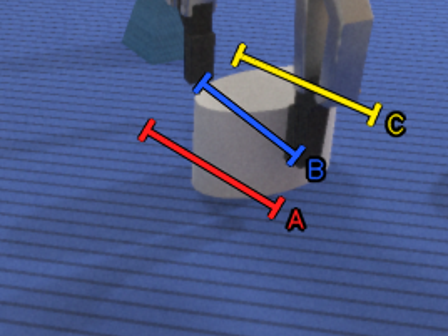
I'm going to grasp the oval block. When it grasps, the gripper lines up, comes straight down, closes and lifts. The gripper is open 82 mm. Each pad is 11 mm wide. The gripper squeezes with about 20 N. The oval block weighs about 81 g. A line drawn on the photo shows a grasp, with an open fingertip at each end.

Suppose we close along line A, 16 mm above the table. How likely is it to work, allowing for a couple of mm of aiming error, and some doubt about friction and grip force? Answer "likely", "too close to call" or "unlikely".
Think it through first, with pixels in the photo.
Open fingertips: [146, 130] and [276, 207]
Way in: clear.
The fingers overlap it by 26 mm from their tips.
They meet a corner or a slope.
That's too steep for friction to hold.
Answer: unlikely
